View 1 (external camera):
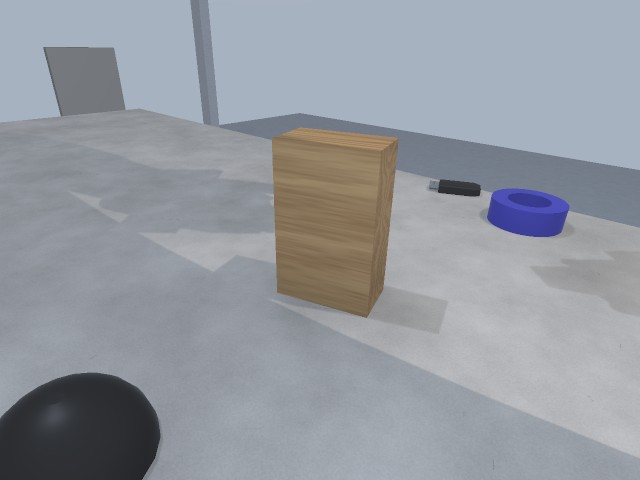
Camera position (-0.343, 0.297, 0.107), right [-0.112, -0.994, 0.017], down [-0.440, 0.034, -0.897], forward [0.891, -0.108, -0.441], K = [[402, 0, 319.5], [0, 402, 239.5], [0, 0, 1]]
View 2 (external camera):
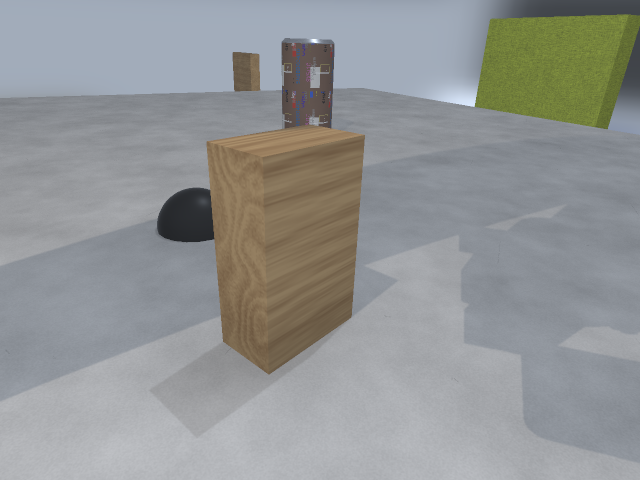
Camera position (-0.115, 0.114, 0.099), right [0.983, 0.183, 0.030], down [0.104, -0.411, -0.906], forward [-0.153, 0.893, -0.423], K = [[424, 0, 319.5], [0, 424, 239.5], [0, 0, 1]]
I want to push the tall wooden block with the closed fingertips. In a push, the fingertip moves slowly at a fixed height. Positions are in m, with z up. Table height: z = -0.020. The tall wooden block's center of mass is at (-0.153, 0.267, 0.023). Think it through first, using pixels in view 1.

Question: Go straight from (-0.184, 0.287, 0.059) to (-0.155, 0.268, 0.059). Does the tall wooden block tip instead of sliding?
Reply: Center of mass: (333, 221)
Path: (299, 172) to (333, 154)
The push is 0.079 m up, and the edge of the base is 0.015 m past the center of mass.
Tipping takes table friction over about 0.2, and most tables have more.
Answer: Yes
